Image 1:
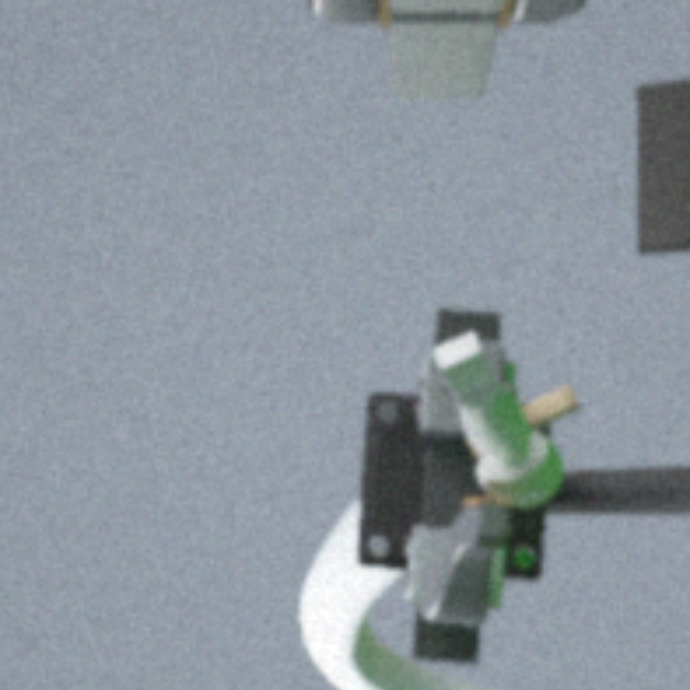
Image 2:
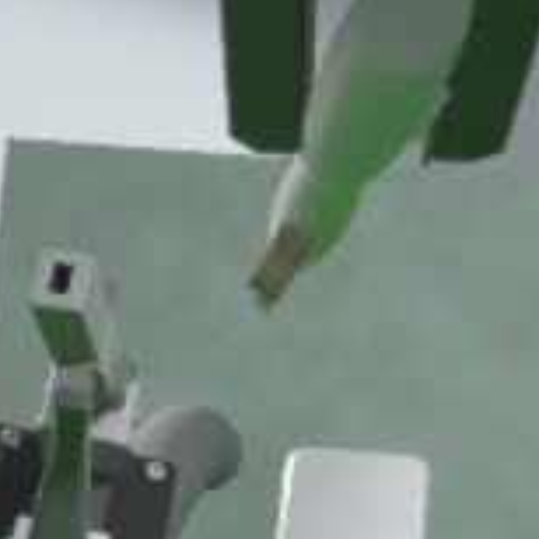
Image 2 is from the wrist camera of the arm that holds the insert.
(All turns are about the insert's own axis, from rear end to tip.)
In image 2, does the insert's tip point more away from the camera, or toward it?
away

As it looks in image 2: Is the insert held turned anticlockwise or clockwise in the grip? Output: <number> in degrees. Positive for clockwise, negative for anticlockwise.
28

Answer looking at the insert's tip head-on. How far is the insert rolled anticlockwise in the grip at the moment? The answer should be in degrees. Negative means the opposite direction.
28

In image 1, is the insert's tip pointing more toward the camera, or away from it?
toward

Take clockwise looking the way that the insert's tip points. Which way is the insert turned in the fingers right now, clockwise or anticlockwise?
clockwise
